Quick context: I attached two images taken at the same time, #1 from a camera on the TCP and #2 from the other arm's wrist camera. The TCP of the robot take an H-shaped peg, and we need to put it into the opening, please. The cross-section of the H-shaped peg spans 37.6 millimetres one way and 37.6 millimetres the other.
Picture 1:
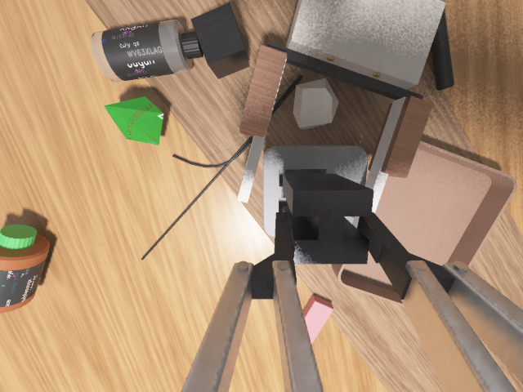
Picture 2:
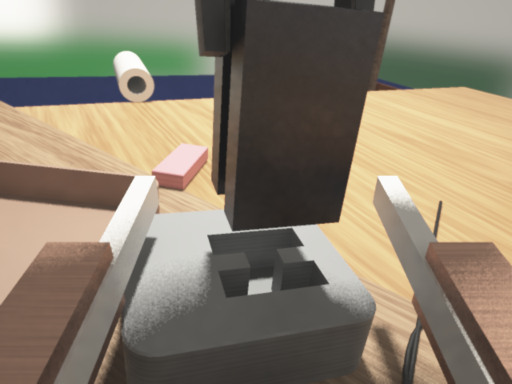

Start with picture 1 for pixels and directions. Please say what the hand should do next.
It's lined up and straight, so push it straight in.
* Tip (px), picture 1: [307, 198]
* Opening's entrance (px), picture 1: [302, 192]
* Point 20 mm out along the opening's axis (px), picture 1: [305, 197]
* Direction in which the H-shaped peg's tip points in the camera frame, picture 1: [0.02, -0.21, 0.98]
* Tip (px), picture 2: [270, 199]
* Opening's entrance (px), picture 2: [263, 257]
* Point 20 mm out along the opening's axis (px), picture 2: [268, 215]
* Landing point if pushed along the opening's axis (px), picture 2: [263, 258]
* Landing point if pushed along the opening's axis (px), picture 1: [302, 191]
